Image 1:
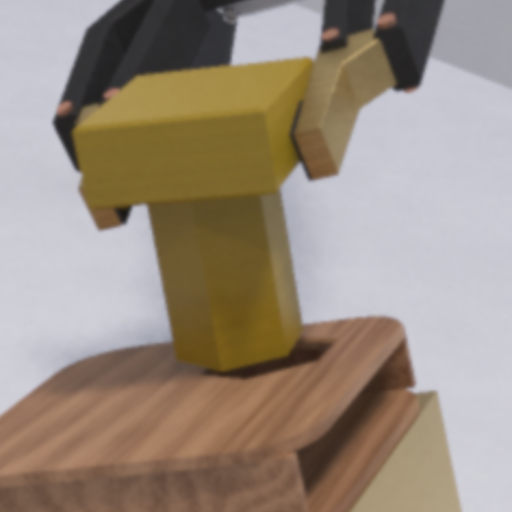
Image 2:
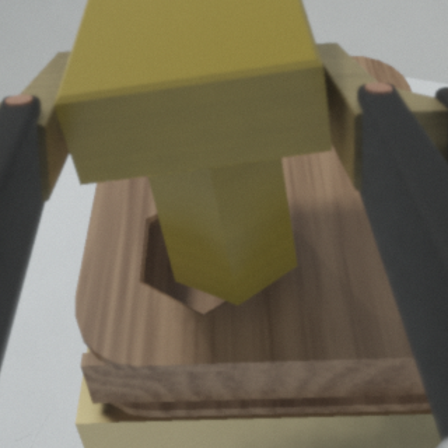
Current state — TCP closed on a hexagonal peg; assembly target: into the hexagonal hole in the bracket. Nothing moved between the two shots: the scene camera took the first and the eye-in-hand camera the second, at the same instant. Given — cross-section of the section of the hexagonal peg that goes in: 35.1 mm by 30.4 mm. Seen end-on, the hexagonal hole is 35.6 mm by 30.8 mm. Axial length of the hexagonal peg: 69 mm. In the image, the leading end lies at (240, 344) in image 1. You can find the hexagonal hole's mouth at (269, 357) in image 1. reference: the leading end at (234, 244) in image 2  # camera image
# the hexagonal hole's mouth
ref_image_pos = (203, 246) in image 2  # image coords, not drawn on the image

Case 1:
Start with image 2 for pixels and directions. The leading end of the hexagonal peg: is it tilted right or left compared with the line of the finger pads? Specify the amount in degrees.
right, 8.1°
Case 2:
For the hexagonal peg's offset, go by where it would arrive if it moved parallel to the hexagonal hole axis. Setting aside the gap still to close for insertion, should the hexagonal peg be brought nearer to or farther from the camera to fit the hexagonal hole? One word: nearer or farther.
farther
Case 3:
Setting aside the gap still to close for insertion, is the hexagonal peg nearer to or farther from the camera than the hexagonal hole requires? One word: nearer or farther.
nearer
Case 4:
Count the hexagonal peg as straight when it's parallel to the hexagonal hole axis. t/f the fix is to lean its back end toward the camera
true
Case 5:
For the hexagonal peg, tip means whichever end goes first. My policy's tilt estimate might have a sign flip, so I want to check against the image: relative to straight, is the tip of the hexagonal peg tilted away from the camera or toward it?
The tip is tilted toward the camera.
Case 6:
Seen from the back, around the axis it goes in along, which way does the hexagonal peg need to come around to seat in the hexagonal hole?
Clockwise
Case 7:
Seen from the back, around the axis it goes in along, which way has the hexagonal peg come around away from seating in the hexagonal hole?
Counterclockwise
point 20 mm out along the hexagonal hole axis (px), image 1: (252, 284)
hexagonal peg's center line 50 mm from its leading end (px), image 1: (208, 164)
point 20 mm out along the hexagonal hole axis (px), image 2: (197, 196)
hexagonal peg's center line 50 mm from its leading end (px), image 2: (202, 87)
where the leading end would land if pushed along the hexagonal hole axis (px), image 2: (234, 253)
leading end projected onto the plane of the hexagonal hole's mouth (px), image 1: (243, 357)
